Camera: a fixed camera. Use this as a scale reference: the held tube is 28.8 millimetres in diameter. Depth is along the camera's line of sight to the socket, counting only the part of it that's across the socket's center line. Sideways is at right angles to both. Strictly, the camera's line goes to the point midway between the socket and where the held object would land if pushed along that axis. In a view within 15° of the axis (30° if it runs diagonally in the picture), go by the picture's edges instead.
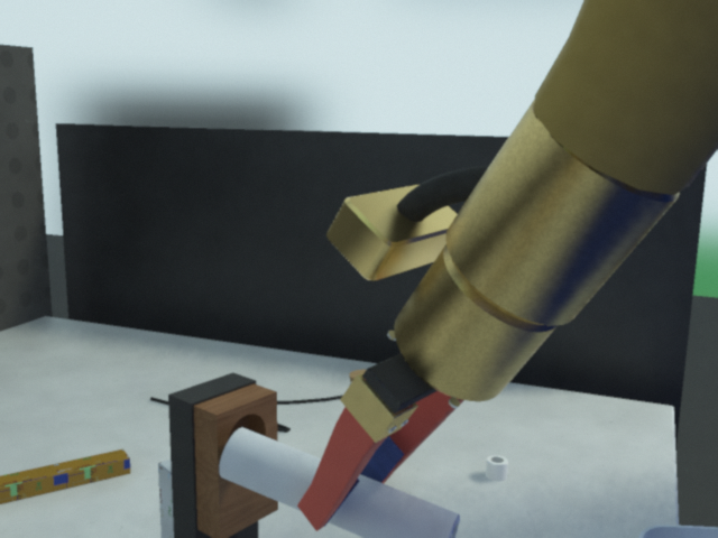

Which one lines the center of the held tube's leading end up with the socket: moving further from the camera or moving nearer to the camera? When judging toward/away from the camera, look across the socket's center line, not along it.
Further

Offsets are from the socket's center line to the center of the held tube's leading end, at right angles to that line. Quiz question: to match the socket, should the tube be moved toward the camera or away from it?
Away from it

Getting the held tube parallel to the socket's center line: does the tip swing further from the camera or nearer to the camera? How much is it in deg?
Further, 22°

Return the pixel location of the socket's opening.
(247, 439)

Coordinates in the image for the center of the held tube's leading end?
(233, 452)

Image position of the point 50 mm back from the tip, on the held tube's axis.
(313, 485)

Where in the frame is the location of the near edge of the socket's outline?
(230, 431)

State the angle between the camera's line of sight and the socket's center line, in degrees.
47°

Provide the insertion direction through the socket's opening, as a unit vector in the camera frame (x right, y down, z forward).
[-0.77, -0.14, 0.62]

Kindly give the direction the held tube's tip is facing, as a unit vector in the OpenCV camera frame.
[-0.91, -0.28, 0.30]

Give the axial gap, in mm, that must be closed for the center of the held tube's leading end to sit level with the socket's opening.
5 mm

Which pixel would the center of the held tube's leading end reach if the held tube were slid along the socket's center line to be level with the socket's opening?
(226, 449)

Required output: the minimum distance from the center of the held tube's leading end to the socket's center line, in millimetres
15 mm
